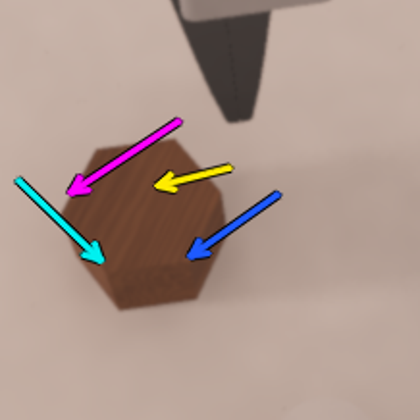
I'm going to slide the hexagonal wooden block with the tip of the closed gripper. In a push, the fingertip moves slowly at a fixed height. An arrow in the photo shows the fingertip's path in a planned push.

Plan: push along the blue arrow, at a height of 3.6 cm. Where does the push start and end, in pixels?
From (277, 194) to (191, 255)

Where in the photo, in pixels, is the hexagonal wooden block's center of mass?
(146, 224)

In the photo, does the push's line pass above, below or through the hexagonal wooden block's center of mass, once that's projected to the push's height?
Below it

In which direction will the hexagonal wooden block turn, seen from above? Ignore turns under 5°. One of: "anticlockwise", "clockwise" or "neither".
clockwise
